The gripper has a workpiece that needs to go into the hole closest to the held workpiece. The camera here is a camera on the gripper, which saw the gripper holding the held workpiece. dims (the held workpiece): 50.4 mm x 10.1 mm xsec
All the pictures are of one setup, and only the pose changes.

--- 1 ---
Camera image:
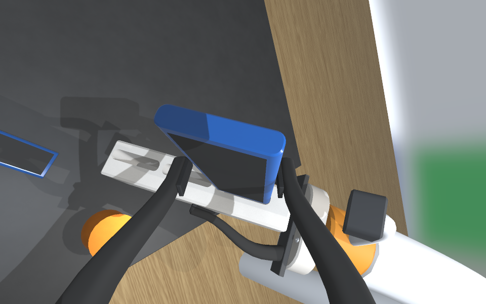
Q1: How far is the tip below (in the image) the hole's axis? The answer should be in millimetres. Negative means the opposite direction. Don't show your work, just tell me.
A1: 0
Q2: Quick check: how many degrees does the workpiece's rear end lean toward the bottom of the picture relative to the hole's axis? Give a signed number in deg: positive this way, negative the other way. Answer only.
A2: 0
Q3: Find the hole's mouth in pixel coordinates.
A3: (243, 191)

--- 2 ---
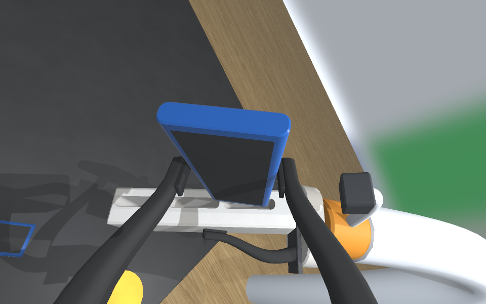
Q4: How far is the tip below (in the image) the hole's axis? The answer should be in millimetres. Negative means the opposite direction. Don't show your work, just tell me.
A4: 2
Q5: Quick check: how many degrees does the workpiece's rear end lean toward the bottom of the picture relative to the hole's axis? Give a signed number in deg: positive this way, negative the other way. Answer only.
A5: 2
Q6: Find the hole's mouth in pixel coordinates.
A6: (249, 203)

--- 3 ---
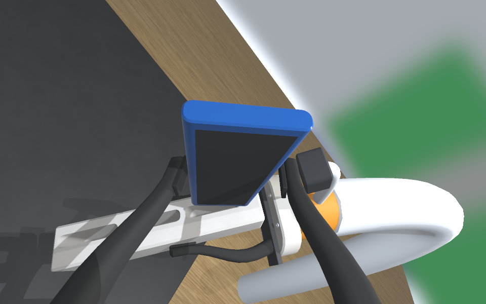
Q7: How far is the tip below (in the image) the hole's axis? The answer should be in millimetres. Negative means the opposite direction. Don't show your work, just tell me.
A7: -2
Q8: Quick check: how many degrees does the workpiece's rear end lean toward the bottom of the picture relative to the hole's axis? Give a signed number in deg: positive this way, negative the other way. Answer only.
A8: 0
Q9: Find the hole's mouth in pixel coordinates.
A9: (212, 207)

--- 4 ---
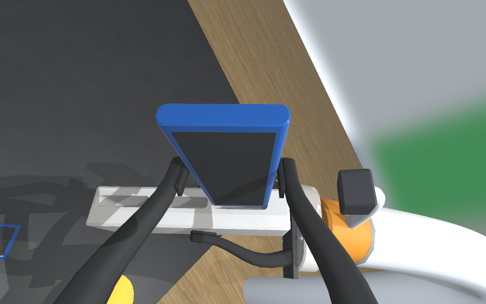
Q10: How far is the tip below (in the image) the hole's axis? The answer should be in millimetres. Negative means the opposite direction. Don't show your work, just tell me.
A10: 0
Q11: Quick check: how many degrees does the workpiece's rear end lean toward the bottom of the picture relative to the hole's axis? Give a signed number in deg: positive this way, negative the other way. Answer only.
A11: 0
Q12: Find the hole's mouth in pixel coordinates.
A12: (240, 203)

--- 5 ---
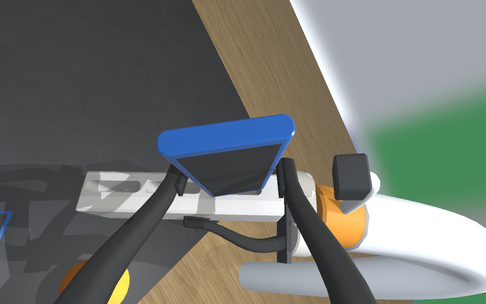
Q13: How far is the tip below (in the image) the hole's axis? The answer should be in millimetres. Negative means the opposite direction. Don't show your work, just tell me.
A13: 0
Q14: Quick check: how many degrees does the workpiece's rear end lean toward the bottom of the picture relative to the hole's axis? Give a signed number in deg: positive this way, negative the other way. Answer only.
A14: 6
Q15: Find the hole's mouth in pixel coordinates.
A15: (233, 188)

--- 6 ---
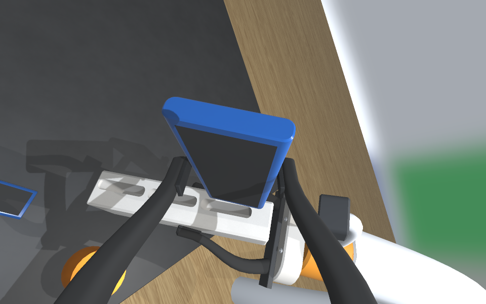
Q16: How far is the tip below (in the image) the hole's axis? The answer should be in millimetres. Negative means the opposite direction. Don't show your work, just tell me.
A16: -3
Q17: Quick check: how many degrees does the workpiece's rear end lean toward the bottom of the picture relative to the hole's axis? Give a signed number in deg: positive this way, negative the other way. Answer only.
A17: 2
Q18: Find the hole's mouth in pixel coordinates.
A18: (225, 208)

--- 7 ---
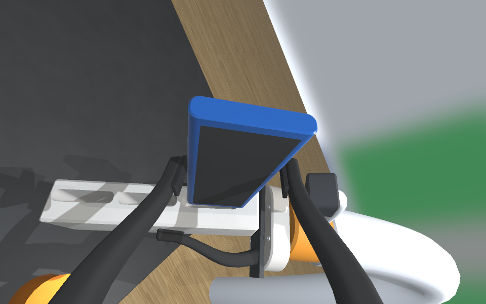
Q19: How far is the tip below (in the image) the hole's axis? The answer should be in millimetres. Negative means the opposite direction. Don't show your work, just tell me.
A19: 1
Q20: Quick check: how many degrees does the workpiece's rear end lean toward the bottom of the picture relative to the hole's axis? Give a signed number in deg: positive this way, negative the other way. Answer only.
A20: 0
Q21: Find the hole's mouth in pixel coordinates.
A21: (210, 202)

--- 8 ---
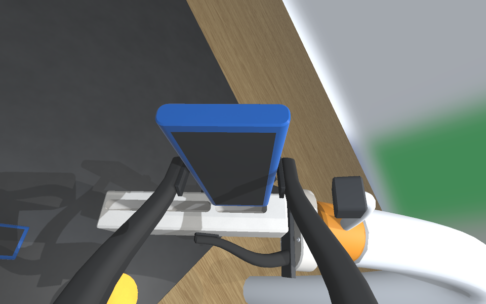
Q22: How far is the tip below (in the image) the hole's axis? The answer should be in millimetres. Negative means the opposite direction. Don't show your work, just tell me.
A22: 0
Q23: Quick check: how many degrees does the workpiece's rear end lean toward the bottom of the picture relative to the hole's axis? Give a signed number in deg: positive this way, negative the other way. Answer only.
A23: 0
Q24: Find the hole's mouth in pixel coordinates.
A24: (241, 207)
